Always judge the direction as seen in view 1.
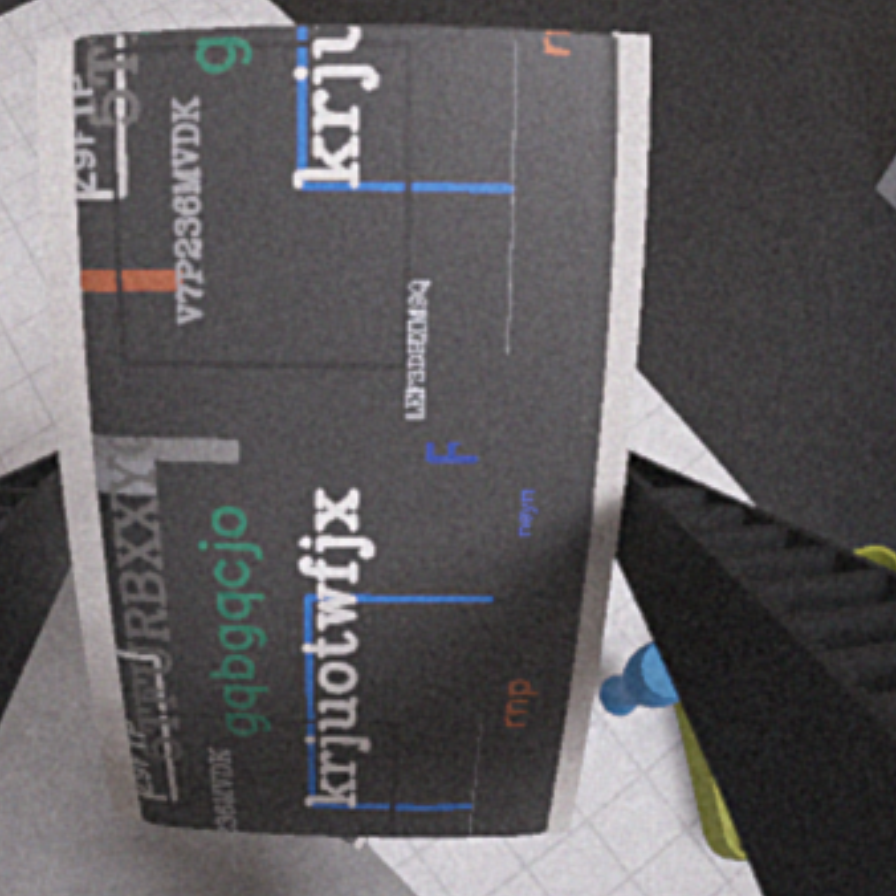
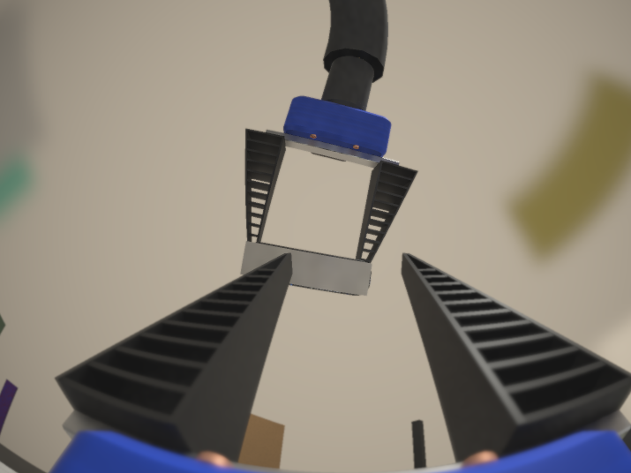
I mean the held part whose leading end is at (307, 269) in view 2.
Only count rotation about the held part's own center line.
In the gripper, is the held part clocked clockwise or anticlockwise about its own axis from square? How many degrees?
Clockwise, 2°
